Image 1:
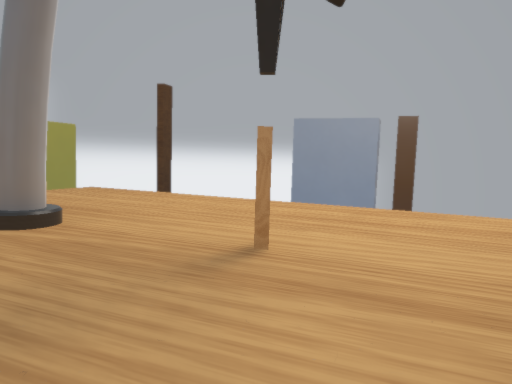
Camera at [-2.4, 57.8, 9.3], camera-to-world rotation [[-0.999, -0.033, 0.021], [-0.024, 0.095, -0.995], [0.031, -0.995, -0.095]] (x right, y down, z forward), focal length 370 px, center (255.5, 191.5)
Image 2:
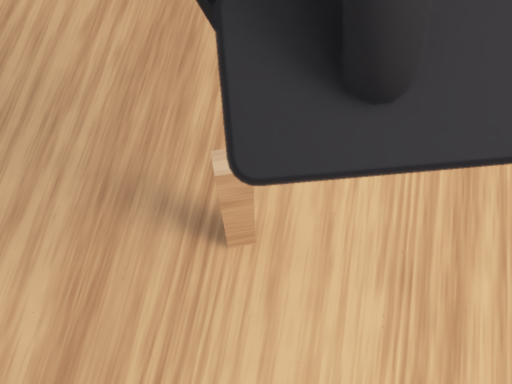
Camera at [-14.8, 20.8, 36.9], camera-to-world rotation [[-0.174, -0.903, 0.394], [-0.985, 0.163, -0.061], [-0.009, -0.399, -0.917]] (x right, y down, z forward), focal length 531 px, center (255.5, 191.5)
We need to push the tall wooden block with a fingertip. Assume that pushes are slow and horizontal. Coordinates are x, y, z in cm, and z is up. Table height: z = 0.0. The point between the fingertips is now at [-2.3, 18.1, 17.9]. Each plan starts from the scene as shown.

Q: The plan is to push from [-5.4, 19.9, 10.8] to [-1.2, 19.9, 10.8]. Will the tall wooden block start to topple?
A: Yes

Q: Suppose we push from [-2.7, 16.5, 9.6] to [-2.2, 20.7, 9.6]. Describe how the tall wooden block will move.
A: It starts to tip over.

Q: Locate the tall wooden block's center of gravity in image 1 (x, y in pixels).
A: [263, 188]
